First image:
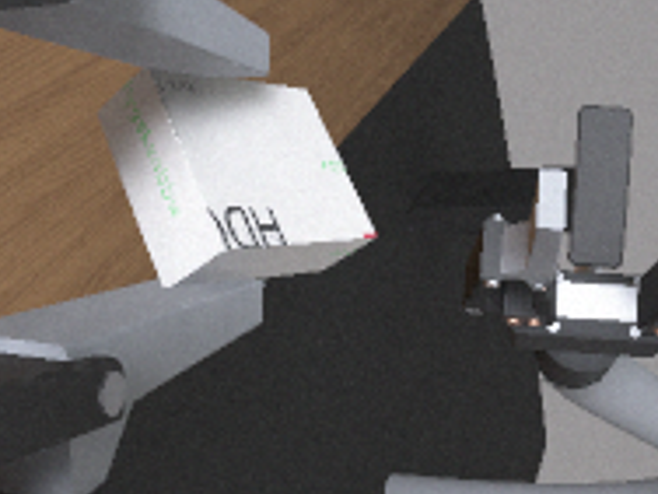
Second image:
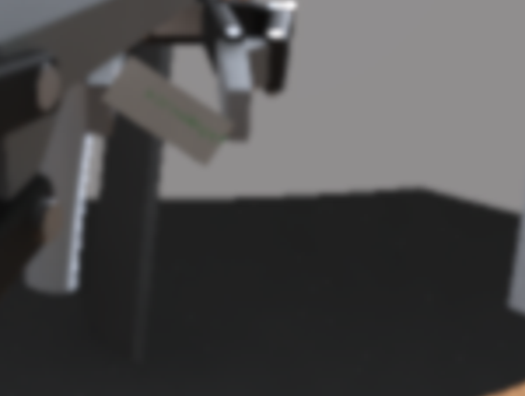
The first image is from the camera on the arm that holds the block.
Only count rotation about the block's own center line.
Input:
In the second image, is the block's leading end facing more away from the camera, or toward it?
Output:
Toward

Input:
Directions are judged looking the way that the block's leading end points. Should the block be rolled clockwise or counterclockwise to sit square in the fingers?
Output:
Clockwise

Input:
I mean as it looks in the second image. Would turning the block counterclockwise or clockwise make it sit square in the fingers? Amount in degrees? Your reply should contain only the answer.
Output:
Counterclockwise, 31 degrees
